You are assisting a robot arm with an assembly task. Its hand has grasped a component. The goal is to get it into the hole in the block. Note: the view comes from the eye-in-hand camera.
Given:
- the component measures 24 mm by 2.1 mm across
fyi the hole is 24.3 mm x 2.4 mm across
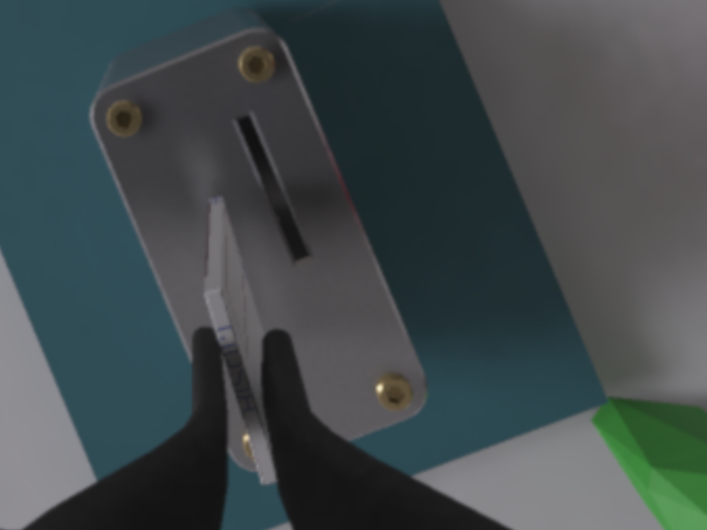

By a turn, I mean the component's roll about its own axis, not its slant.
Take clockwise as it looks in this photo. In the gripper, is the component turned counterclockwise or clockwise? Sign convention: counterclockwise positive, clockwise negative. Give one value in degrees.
17
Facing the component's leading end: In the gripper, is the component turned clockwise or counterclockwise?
clockwise
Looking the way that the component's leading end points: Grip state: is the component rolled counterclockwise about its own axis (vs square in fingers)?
yes
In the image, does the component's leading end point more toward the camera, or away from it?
away
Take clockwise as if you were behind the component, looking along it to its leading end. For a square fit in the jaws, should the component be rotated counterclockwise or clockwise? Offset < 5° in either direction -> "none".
clockwise
